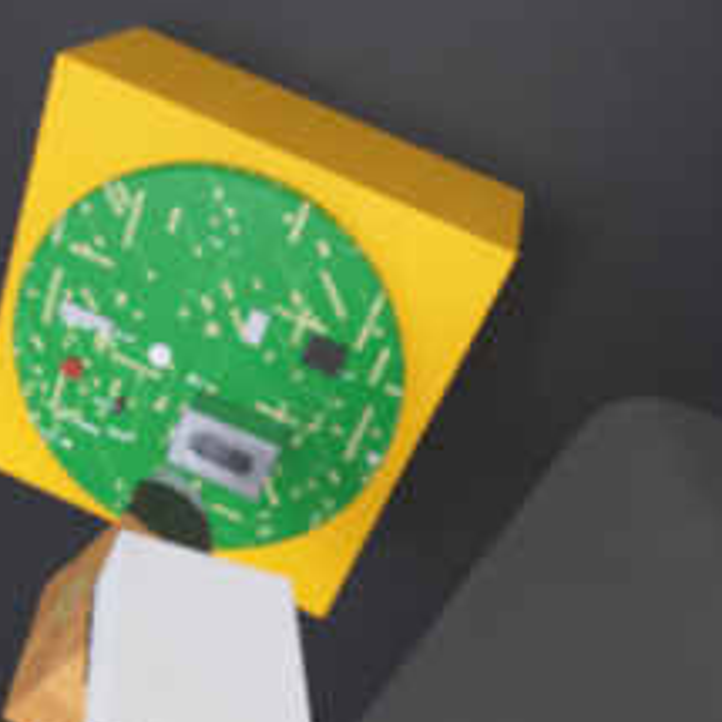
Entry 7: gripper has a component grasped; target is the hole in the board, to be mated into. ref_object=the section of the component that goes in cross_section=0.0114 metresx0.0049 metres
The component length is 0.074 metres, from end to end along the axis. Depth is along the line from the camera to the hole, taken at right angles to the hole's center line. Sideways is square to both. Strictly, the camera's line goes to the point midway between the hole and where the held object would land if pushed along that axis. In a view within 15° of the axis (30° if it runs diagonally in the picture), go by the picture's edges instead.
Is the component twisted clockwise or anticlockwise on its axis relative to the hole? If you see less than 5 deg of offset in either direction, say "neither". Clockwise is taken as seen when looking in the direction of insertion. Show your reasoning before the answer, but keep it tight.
Across its tip, its midline runs from x=161, y=470 to x=195, y=499
Matched to the hole, that would run from x=156, y=477 to x=200, y=492
So it's rolled about 25° clockwise
=> clockwise
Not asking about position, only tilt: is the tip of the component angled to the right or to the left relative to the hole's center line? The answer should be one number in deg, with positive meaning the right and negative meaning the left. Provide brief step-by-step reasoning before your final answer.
Tip at x=178, y=485
10 mm back along its center line: x=172, y=518
If it were straight, that would be at x=159, y=514
The difference has a component of 13.2 px to the right
At about 6.47 px/mm, that's 13.2 / 6.47 = 2.0 mm
Its back end leans asin(2.0 / 10) = 12° that way, so its tip points to the left
=> -12
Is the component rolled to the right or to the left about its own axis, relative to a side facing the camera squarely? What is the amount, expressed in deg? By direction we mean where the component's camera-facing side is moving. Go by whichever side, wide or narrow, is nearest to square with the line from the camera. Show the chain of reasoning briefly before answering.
Across its tip, its midline runs from x=161, y=470 to x=195, y=499
Square to the camera, that would run from x=155, y=481 to x=201, y=489
So it's rolled about 34° to the right
=> 34 deg right
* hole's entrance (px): x=220, y=455
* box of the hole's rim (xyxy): [188, 434, 252, 477]
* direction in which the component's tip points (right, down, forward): [0.07, -0.57, 0.82]
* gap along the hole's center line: 13.8 mm
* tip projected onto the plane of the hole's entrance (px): x=202, y=448
